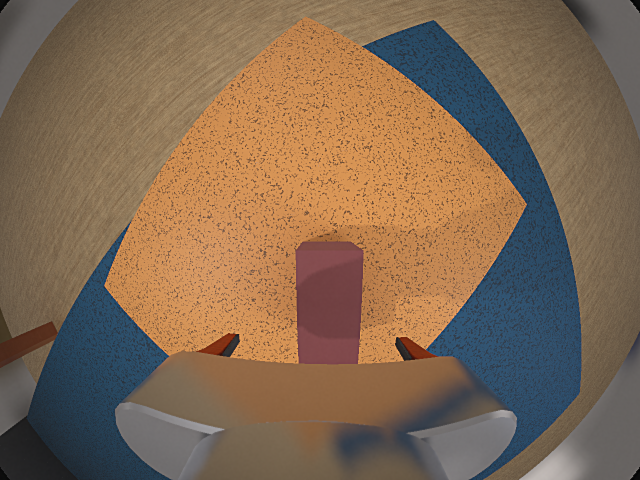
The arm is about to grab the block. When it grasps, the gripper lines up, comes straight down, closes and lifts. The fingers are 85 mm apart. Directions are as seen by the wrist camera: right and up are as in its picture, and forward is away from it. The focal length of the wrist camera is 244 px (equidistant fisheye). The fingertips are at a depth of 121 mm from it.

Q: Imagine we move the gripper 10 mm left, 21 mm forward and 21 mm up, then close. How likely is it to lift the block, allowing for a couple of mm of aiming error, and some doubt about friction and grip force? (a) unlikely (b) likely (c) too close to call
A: c

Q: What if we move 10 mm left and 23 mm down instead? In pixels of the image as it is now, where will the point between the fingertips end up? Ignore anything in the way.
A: [299, 379]

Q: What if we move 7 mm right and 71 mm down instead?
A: [328, 435]

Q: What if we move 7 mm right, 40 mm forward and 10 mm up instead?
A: [327, 305]

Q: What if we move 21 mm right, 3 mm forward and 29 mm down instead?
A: [353, 383]

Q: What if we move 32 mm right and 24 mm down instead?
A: [374, 378]

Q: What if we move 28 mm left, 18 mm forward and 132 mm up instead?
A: [272, 117]

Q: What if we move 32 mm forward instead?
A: [317, 323]

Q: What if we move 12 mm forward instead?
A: [317, 334]
